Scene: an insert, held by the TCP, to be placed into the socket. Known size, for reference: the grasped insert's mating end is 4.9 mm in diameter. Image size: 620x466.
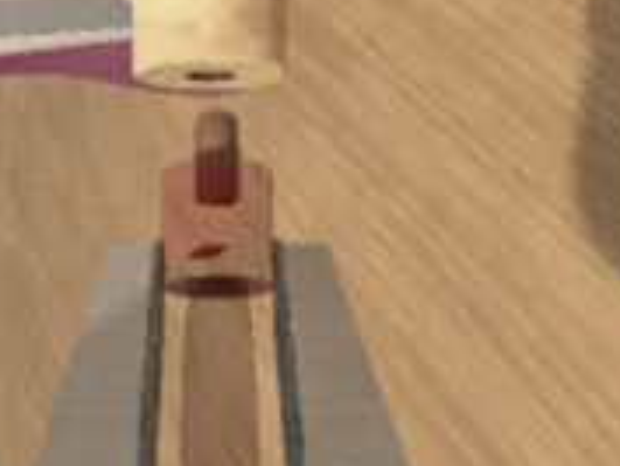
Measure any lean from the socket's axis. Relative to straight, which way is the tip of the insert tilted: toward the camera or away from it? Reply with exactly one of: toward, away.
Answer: away

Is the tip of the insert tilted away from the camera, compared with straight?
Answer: Yes

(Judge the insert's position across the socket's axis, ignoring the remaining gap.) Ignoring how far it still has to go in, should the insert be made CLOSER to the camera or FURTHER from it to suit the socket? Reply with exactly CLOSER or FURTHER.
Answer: CLOSER
